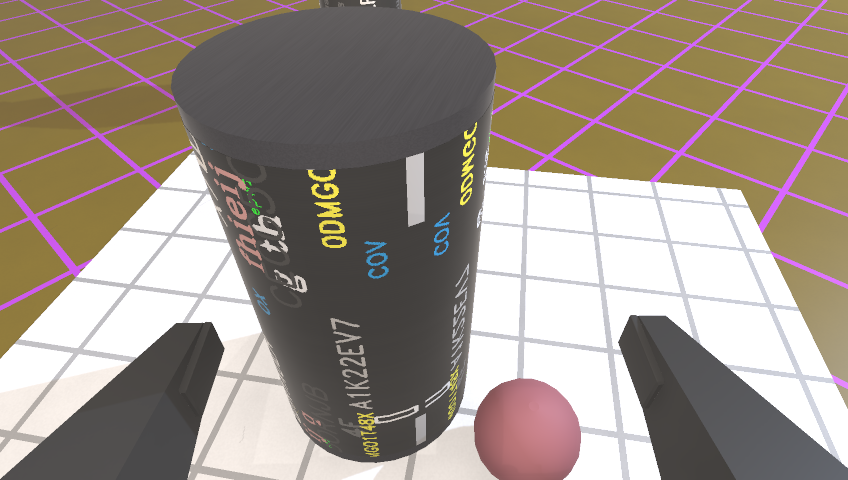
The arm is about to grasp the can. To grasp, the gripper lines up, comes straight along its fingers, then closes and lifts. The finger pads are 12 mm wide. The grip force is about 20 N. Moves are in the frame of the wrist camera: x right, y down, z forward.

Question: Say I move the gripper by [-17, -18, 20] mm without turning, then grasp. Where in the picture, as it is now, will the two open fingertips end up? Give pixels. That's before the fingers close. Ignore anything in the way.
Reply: [190, 261] and [540, 255]

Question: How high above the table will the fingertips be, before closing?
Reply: 61 mm

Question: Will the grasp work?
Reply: Yes

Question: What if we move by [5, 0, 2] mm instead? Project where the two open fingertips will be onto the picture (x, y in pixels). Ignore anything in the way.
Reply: [241, 333] and [639, 327]

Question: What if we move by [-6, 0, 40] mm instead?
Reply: [249, 312] and [556, 307]

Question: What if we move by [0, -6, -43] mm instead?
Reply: [114, 346] and [724, 336]
